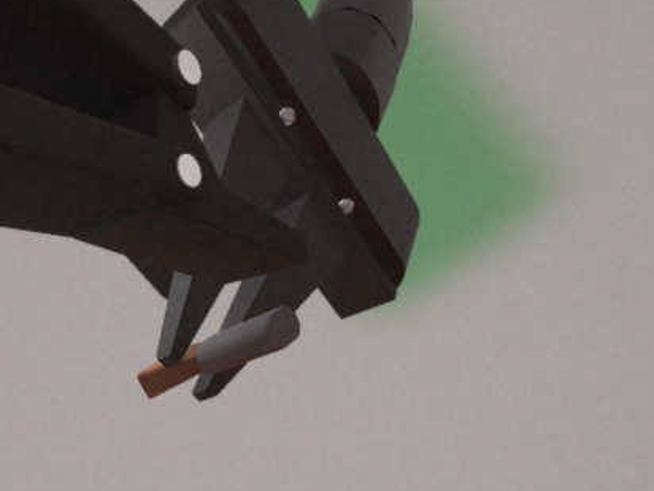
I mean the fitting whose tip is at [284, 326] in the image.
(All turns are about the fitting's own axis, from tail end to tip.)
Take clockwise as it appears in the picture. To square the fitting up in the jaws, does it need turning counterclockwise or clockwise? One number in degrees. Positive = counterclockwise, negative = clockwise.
22
